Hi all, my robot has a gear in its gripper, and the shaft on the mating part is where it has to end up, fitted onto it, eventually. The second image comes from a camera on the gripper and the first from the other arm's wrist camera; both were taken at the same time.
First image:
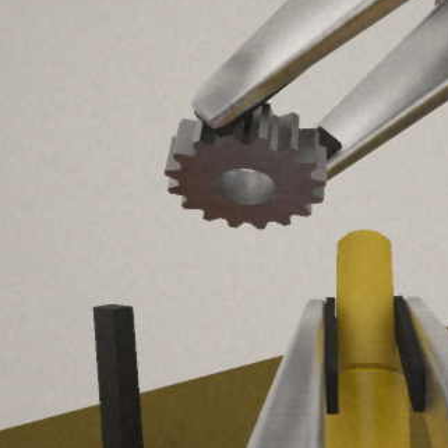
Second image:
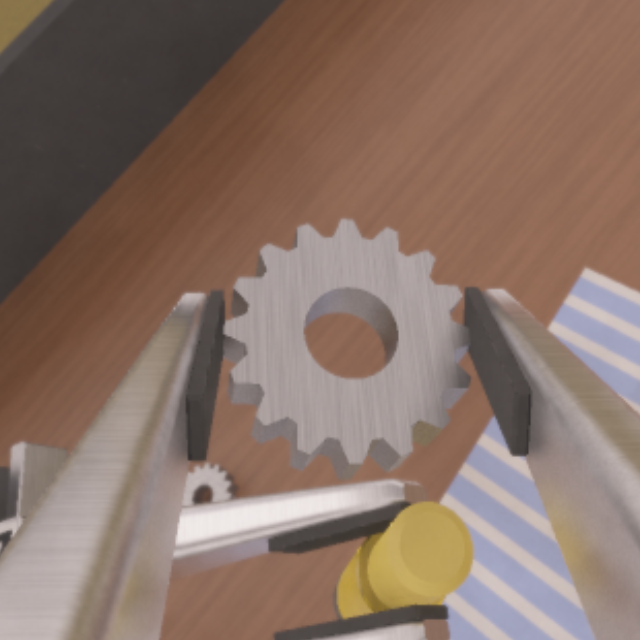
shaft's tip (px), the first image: [363, 238]
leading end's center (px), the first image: [246, 187]
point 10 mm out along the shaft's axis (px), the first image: [363, 203]
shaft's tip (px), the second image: [432, 546]
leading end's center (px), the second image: [341, 354]
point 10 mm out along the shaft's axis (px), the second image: [443, 537]
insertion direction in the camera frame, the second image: [-0.05, 0.53, 0.85]
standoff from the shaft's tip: 8 mm
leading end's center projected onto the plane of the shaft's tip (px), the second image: [337, 369]
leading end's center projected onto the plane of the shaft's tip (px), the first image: [243, 215]

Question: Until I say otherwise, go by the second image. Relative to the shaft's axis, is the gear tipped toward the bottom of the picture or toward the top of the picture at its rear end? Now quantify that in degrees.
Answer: up, 1°

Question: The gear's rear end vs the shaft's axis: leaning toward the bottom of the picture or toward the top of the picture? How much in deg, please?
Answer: up, 1°

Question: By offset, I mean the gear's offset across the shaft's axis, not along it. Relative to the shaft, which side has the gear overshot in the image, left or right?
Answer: Left

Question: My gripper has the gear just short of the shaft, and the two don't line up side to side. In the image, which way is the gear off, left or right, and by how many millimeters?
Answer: Left, 14 mm

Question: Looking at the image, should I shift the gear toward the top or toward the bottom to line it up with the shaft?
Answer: Shift it toward the bottom of the image.

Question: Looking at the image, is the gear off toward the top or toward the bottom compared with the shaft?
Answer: It's off toward the top of the image.

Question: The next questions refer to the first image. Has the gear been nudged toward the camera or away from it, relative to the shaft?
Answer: Toward it

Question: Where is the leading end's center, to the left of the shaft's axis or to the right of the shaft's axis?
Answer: left

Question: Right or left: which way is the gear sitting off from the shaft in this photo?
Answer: left
